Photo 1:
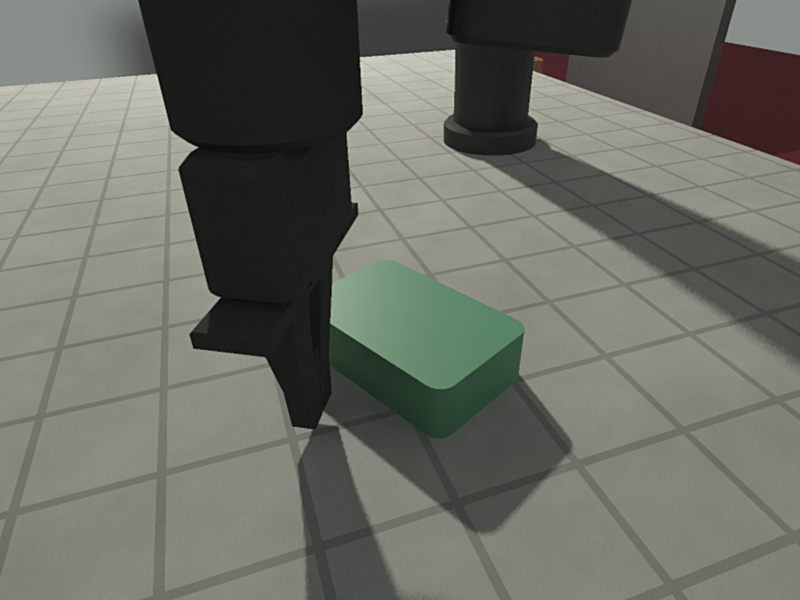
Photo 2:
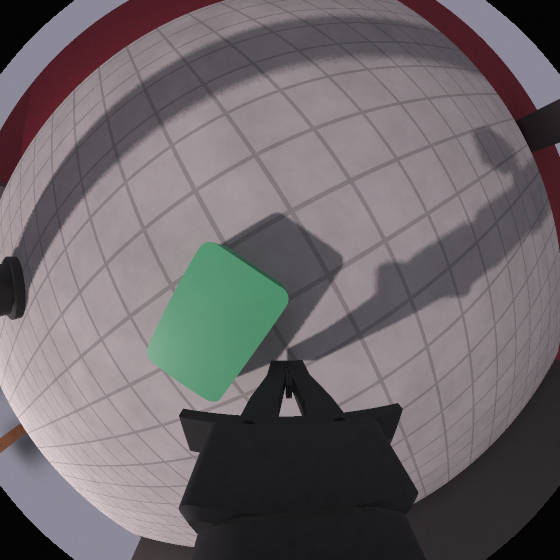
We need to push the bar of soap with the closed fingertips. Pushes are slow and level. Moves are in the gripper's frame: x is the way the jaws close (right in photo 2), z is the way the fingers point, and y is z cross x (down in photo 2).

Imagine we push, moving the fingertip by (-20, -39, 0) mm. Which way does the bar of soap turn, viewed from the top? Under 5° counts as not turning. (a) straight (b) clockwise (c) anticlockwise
c
